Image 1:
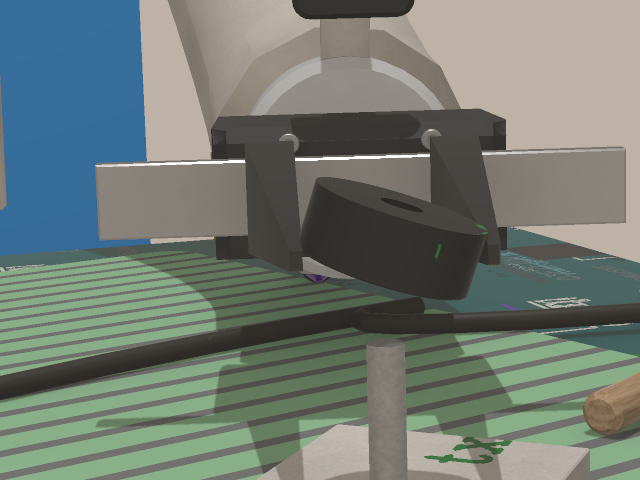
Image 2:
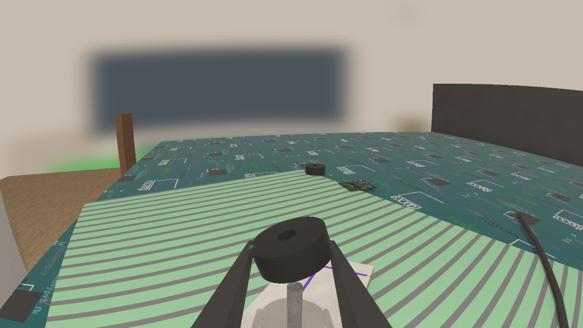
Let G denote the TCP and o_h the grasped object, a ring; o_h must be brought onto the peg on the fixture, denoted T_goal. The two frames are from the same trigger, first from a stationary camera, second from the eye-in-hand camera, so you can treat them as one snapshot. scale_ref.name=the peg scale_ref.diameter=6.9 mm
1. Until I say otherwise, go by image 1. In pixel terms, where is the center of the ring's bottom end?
[381, 269]

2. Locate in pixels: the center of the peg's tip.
[385, 342]

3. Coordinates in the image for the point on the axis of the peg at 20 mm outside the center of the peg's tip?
[383, 232]

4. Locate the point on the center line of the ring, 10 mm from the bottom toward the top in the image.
[398, 216]

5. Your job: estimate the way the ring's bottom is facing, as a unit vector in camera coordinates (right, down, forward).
[-0.28, 0.94, 0.17]

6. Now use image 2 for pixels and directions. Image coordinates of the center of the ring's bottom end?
[296, 259]

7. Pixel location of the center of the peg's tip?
[294, 286]

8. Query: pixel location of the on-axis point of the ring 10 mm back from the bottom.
[288, 239]

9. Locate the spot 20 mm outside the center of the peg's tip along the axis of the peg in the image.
[295, 247]

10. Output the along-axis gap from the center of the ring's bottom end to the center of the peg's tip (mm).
13.5

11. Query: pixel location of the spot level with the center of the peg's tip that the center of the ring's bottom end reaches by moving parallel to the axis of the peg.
[295, 285]

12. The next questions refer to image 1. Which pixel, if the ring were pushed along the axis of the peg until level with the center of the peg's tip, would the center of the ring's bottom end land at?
[383, 344]

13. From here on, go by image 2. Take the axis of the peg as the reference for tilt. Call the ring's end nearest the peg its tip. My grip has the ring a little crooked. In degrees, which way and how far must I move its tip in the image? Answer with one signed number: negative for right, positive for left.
18°

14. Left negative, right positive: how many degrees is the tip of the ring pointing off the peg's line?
18°

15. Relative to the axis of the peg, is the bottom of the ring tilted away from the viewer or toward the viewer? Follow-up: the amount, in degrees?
2° toward

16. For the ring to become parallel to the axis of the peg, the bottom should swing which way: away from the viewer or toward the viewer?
Away

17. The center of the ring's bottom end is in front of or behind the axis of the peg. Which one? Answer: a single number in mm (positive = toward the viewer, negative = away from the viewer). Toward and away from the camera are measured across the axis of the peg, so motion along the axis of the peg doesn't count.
-1.0
